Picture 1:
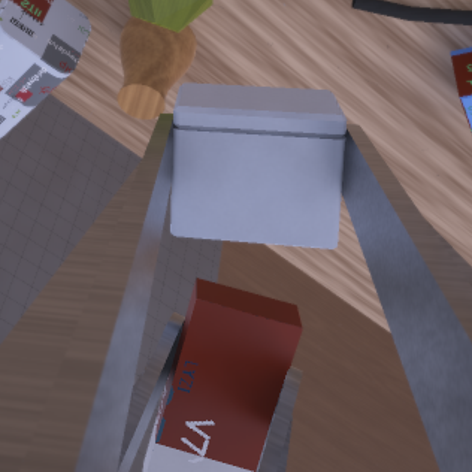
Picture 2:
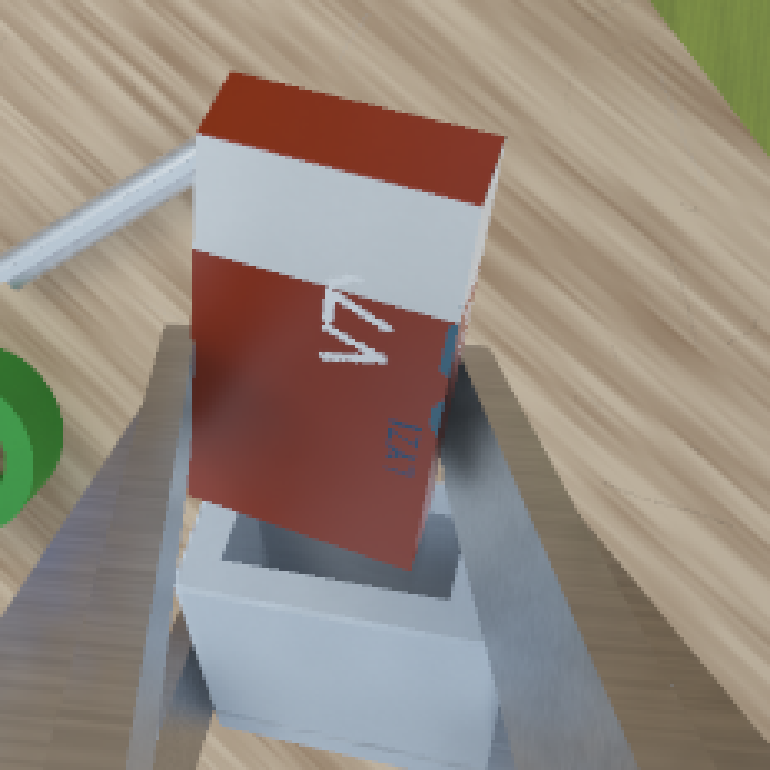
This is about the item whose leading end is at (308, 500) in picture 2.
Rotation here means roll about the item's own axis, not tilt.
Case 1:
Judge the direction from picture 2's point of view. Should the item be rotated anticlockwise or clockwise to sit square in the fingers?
Anticlockwise
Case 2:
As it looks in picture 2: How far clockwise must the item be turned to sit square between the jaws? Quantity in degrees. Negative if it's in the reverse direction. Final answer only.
-16
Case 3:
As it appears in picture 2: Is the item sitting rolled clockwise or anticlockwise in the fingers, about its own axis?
Clockwise
